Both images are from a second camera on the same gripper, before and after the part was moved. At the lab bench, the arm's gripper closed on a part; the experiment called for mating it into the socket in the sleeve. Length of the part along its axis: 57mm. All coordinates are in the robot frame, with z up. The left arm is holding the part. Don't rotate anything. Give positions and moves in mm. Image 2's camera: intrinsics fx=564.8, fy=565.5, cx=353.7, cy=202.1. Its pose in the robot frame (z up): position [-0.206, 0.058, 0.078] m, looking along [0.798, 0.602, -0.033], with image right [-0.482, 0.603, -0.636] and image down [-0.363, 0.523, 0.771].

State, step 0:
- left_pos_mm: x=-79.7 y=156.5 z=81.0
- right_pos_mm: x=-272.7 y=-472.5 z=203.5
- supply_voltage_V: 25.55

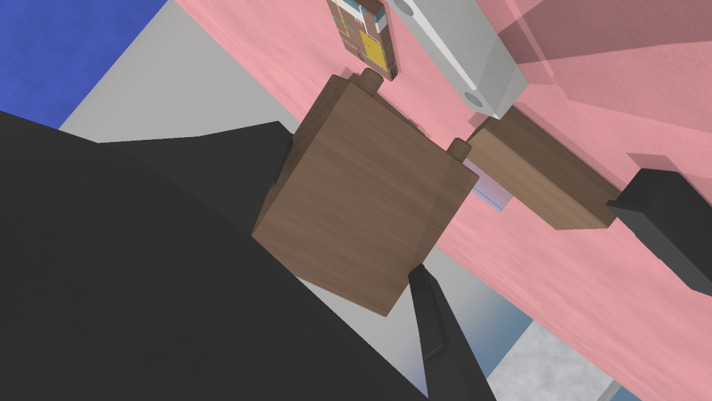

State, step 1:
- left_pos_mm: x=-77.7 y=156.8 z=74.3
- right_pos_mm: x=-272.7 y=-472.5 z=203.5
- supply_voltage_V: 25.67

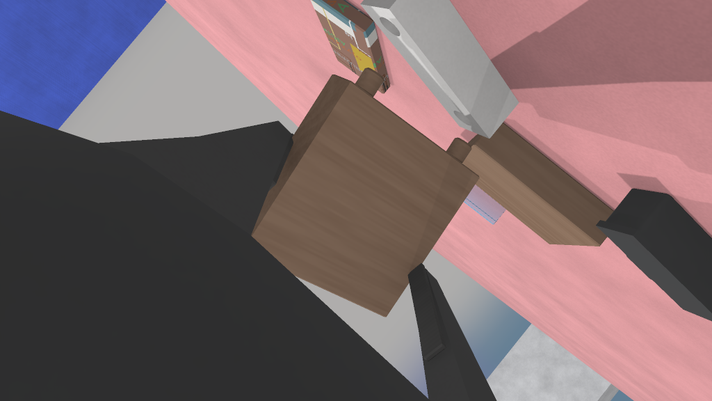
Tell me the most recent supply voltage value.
25.67 V
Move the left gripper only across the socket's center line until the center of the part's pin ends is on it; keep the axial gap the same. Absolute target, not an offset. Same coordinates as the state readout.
x=-80.2 y=149.4 z=74.3
